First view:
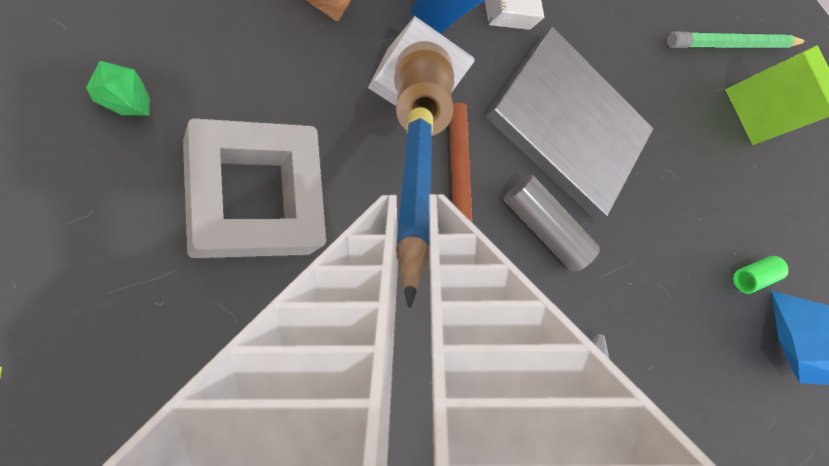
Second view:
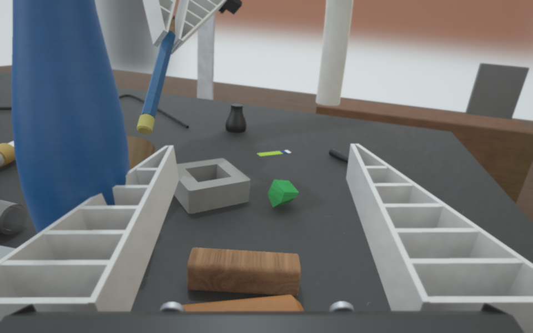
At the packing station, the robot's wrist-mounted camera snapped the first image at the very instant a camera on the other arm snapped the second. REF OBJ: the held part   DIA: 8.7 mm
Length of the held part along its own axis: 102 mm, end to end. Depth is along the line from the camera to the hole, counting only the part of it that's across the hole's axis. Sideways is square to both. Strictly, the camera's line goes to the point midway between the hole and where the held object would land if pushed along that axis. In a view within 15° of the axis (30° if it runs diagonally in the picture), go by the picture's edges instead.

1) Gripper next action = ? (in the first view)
Move the held part 1.6 mm right and 0.7 mm to the far side. Then guide it straight in.
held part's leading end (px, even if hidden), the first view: (420, 118)
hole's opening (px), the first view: (424, 110)
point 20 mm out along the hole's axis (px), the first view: (425, 131)
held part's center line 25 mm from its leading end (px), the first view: (418, 148)
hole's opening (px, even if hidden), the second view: (137, 145)
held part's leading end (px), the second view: (143, 131)
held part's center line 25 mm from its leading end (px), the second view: (152, 98)
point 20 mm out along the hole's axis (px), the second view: (144, 117)
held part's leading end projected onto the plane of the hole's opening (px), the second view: (140, 146)
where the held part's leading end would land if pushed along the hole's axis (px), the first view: (420, 108)
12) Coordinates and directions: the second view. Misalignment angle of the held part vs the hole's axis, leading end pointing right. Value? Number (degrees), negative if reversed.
-1
